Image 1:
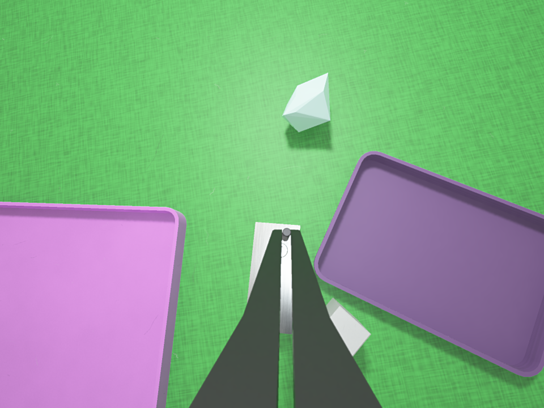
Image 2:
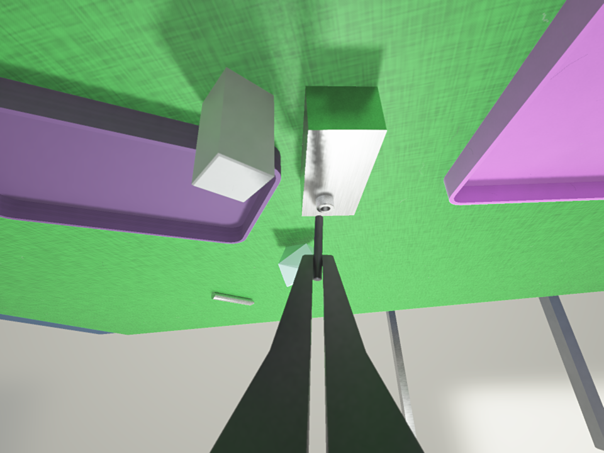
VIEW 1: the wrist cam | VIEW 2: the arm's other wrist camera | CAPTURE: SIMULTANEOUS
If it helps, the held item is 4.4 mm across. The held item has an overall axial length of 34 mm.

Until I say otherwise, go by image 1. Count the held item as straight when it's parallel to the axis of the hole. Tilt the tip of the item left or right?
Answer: Right
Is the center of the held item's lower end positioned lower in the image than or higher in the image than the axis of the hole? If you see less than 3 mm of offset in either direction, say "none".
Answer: Higher
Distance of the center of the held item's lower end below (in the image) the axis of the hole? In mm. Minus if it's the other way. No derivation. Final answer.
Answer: -7.4
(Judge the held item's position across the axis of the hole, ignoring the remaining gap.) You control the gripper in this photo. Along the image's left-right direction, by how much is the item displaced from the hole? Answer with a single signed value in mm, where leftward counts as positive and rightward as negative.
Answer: -3.2 mm
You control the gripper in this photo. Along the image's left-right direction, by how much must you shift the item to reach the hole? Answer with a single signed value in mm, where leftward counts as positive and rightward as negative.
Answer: +3.2 mm
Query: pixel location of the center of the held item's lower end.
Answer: [285, 237]
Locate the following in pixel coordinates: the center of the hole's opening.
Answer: [280, 250]
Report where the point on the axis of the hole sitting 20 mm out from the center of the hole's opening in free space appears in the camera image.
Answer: [277, 248]
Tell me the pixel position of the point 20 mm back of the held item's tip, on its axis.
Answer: [286, 234]
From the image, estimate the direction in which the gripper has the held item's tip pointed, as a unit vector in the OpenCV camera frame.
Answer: [0.00, 0.20, 0.98]
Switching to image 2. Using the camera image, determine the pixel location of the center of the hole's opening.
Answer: [325, 208]
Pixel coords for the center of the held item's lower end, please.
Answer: [319, 216]
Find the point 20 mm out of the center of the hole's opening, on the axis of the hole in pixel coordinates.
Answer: [328, 245]
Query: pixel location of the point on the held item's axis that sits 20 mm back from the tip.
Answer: [318, 252]
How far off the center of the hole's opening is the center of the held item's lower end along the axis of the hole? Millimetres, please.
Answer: 0.3 mm
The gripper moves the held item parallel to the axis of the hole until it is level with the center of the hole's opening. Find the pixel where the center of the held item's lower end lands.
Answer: [319, 216]
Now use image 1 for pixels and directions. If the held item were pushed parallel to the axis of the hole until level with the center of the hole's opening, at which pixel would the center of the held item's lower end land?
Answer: [285, 238]
